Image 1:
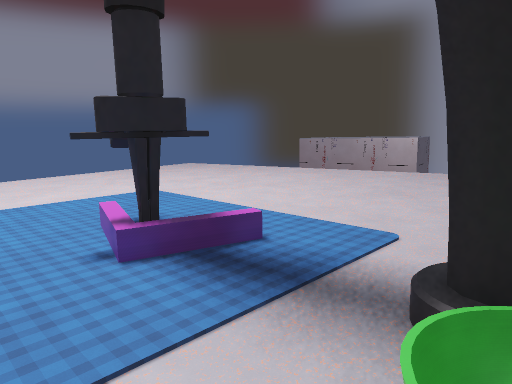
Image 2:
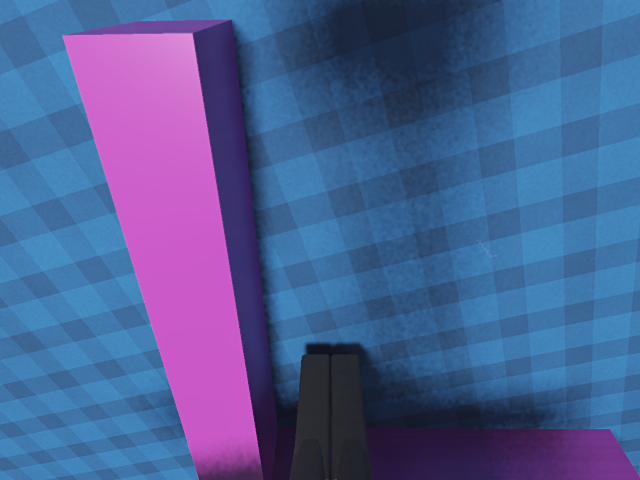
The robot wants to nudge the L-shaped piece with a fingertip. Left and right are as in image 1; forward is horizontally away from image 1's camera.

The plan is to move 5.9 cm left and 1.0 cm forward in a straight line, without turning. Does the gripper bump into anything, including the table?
Yes
